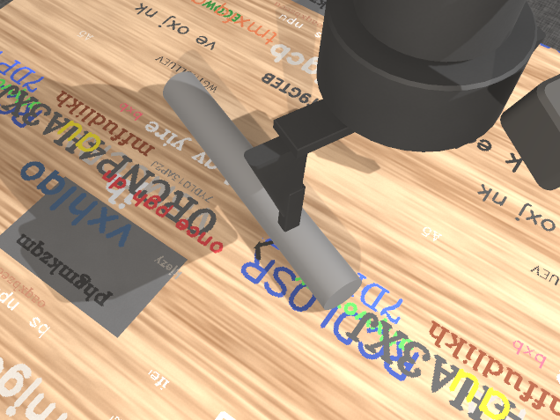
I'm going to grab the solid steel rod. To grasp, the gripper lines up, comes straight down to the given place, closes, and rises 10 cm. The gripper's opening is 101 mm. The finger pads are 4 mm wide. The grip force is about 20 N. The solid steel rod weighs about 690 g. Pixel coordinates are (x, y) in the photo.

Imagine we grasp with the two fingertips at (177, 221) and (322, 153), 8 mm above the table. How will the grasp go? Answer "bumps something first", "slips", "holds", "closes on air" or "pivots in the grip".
holds
